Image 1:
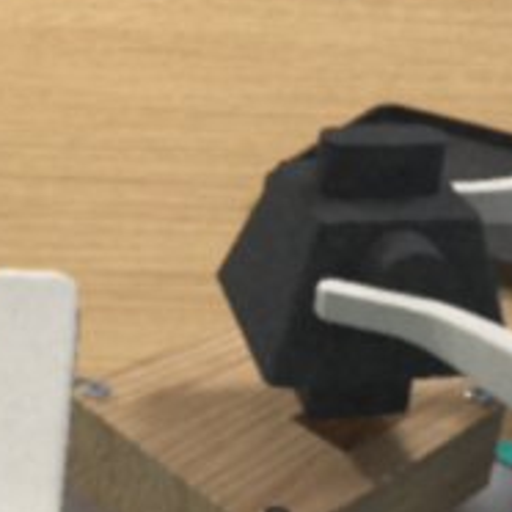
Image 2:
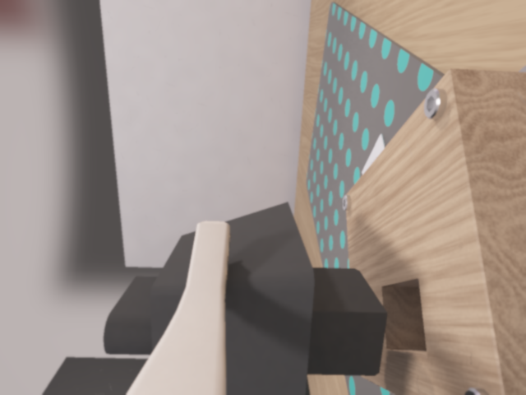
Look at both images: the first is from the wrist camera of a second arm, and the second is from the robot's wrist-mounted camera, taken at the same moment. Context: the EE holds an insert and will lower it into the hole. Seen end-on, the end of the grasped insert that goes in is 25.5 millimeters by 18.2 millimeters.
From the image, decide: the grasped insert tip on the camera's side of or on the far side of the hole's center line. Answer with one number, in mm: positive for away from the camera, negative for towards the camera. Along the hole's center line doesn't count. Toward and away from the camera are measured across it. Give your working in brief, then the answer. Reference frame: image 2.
Image 2: tip at [368, 317], hole at [401, 317]
Image 1: tip at [345, 396], hole at [351, 416]
Let g be the gap along the axis, d the offset away from image 2's camera, and s the offset downward in image 2
s ≈ 0.2 mm
In image 2 it looks 8.7 mm out along the axis: 0.92 g + 0.38 d = 8.7
In image 1 it looks 4.5 mm out along the axis: 0.83 g - 0.46 d - 0.32 s = 4.5
Solving: g = 7.8 mm, d = 4.1 mm
Answer: 4.1

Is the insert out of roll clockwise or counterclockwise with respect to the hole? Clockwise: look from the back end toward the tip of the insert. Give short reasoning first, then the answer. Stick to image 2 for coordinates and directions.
Across its tip, its midline runs from [365, 343] to [371, 289]
Matched to the hole, that would run from [370, 349] to [366, 285]
So it's rolled about 32° clockwise
Answer: Clockwise

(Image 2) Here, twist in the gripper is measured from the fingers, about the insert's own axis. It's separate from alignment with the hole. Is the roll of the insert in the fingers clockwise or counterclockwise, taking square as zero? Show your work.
Across its tip, its midline runs from [365, 343] to [371, 289]
Square in the fingers, that would run from [361, 331] to [376, 300]
So it's rolled about 30° counterclockwise
Answer: Counterclockwise

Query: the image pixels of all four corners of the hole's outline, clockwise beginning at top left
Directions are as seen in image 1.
[288, 418], [355, 382], [412, 415], [346, 454]

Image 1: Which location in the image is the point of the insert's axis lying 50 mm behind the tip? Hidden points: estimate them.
[372, 211]

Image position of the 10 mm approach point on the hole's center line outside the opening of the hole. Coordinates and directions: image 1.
[356, 382]

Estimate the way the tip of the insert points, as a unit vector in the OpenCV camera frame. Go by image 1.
[-0.06, 0.90, 0.43]

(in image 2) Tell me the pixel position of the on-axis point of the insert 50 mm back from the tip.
[191, 312]

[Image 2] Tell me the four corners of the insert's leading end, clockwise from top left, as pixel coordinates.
[359, 270], [387, 313], [379, 373], [353, 320]

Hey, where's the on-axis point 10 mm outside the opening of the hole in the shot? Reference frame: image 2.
[365, 316]

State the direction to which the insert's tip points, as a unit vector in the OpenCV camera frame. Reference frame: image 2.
[1.00, 0.04, 0.03]

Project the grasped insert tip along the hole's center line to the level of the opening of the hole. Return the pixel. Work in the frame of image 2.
[395, 317]

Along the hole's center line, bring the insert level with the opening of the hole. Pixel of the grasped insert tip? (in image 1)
[341, 422]
